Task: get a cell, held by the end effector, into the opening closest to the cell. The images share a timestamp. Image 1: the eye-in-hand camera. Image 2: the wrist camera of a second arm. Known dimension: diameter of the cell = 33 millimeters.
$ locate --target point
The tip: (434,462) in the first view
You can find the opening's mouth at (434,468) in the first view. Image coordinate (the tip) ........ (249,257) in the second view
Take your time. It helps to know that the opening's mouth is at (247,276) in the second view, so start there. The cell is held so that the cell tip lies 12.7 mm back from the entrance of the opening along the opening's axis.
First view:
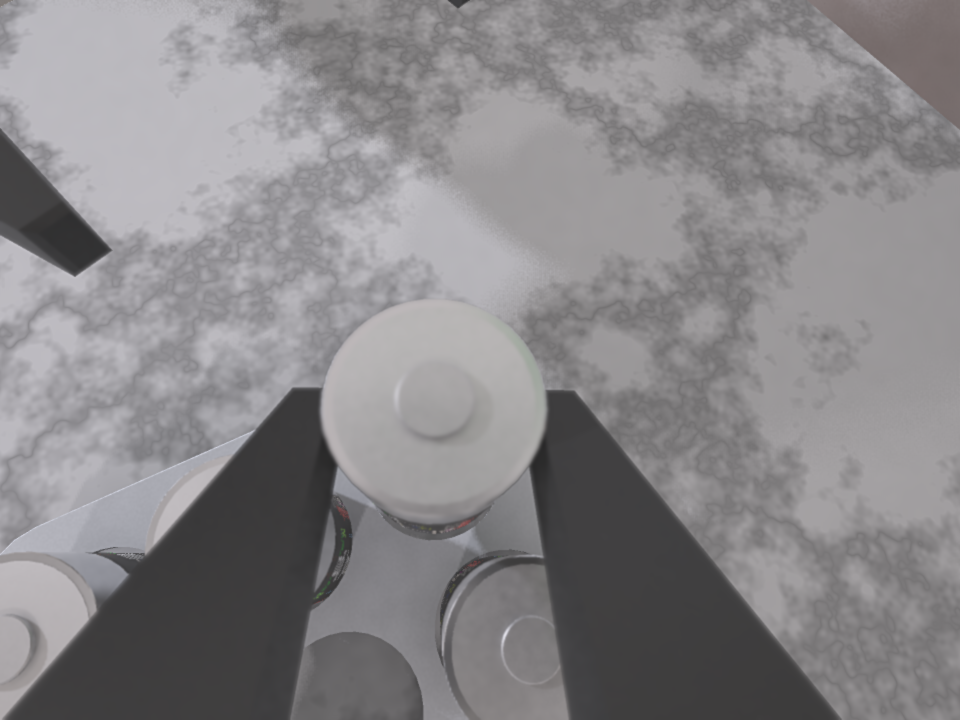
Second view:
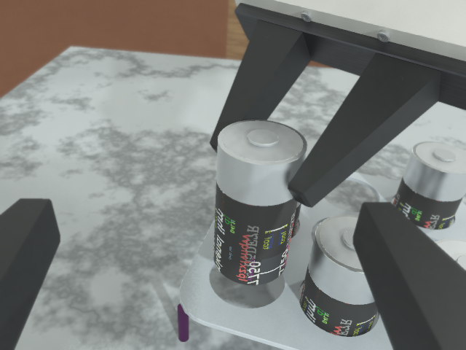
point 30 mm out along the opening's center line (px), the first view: (434,449)
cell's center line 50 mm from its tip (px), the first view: (434,417)
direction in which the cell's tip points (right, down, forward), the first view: [-0.06, 0.32, 0.94]
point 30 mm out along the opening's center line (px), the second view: (252,228)
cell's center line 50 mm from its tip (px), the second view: (259,164)
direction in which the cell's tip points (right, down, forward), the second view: [-0.05, 0.82, 0.57]
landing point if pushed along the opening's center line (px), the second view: (247,276)
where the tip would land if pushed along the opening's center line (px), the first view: (434,469)
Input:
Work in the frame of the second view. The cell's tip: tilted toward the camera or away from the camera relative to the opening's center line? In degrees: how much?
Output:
0°
